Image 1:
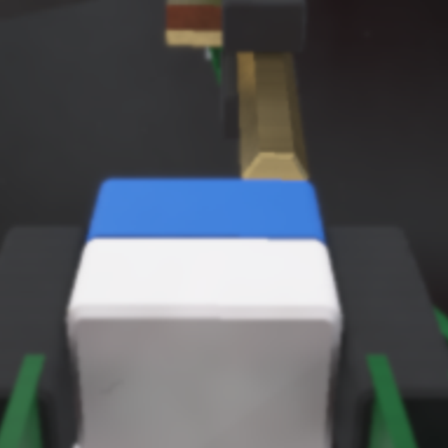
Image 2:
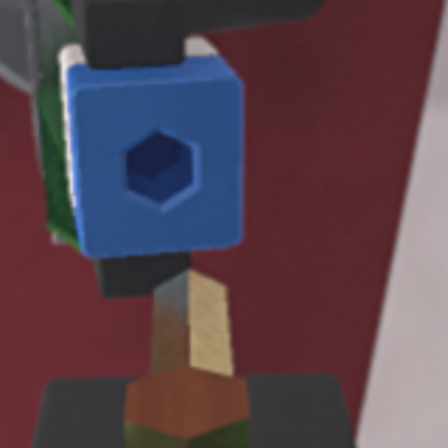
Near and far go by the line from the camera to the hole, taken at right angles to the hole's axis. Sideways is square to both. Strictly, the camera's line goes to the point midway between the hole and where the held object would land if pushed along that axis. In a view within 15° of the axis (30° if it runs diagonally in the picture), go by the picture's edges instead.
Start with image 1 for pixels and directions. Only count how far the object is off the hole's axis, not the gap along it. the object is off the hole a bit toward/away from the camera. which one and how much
away, 0.7 mm
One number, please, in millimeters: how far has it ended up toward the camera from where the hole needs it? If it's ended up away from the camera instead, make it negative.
-0.7 mm
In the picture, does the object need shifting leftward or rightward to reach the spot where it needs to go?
It needs shifting leftward.
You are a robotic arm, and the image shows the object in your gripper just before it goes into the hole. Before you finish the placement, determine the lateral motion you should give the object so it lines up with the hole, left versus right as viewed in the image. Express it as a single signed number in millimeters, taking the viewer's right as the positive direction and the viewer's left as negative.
-8.9 mm
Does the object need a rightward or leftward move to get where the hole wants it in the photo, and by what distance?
Leftward, 8.9 mm
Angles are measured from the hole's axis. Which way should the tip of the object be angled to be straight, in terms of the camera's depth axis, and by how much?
Toward the camera, 9.1°
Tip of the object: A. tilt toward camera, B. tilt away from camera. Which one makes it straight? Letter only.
A
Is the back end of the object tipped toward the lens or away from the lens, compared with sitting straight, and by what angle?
Toward the lens, 9.1°
